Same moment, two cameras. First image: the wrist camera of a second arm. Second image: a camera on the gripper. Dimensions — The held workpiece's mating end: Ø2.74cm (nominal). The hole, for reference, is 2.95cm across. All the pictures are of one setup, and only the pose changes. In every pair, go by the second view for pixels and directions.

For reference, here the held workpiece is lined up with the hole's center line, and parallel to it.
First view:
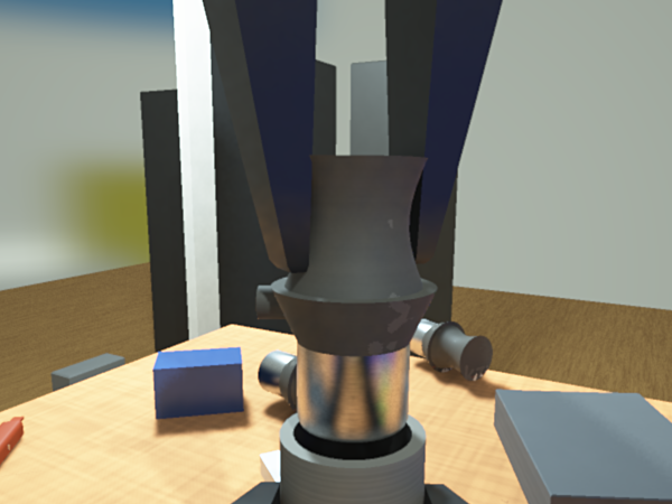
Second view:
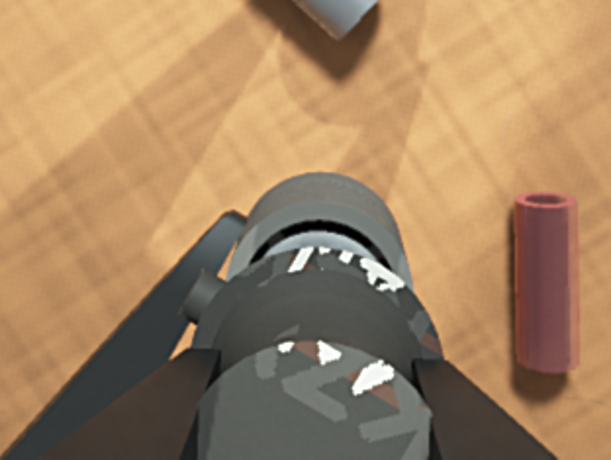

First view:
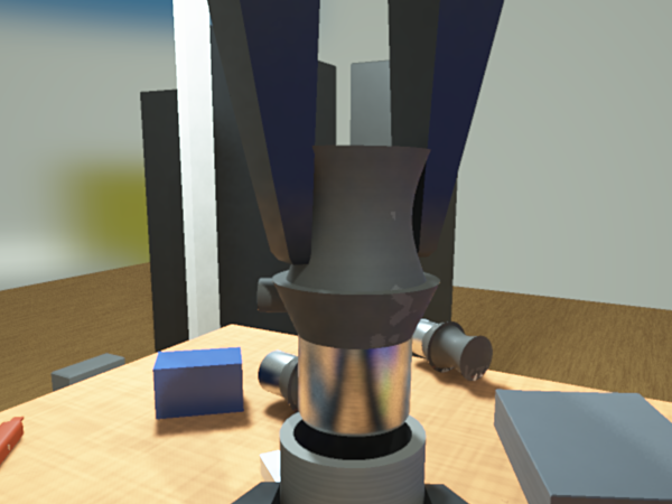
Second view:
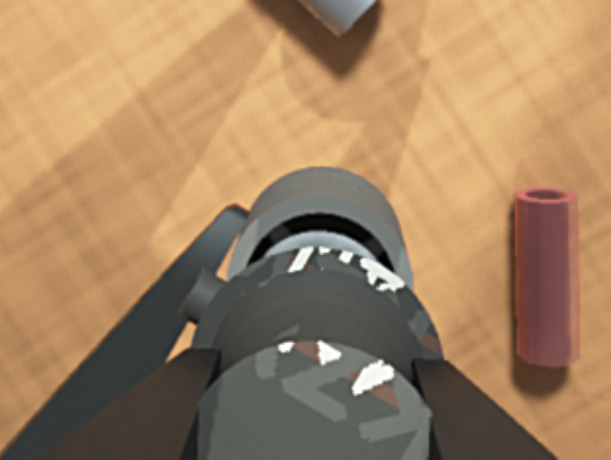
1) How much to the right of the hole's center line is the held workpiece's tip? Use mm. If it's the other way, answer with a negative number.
0
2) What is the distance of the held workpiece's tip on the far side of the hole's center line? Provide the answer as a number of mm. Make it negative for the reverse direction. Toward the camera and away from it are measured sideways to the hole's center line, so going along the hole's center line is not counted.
1

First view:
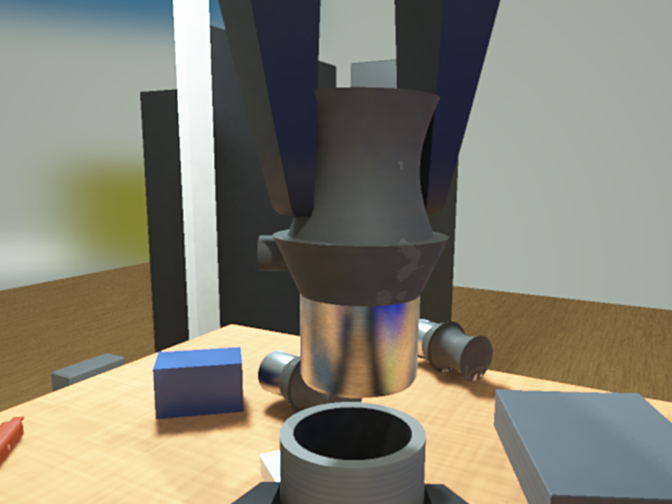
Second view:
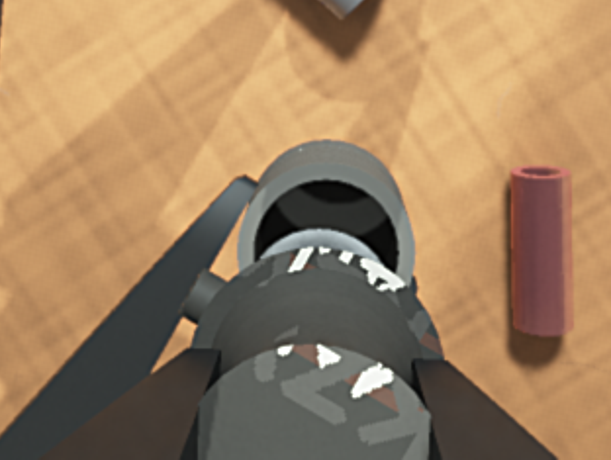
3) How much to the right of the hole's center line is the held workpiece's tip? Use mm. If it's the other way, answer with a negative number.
-1
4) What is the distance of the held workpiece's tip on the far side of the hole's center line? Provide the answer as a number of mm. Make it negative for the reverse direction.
5

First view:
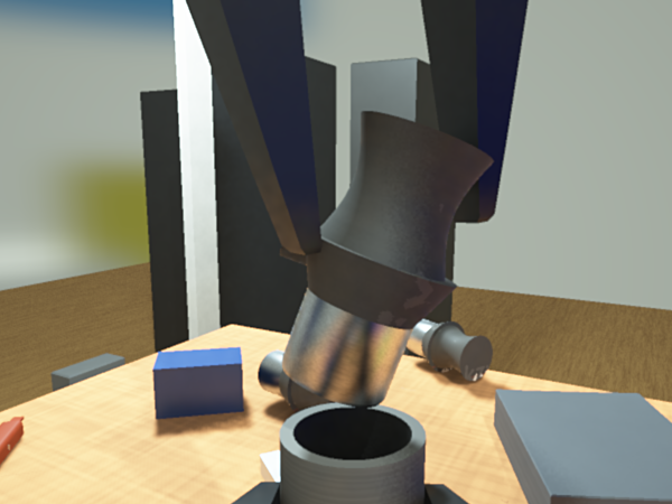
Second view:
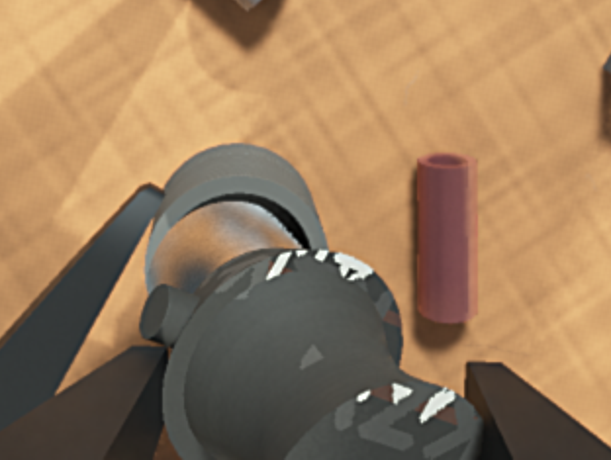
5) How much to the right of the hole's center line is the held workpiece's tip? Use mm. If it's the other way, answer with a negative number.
-4
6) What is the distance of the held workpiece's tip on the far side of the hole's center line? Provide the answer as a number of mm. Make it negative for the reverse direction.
-4
